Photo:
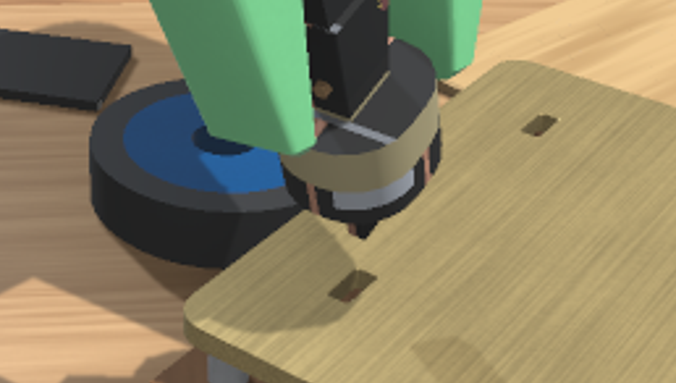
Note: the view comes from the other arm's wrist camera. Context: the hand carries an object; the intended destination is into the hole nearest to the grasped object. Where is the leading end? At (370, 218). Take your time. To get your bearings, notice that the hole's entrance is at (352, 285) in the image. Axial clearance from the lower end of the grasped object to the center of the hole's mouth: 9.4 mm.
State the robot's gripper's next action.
Swing the object's upper end 9 degrees to the right and 19 degrees away from the viewer, pivoting on its leading end. Move the object 0.12 cm to the left and 0.09 cm toward the viewer. Then guide it straight in.
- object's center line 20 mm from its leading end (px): (353, 103)
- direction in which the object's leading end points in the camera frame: [0.20, 0.66, 0.72]
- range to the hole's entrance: 17.4 cm
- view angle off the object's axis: 40 degrees
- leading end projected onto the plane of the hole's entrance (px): (363, 282)
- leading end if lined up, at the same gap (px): (360, 221)
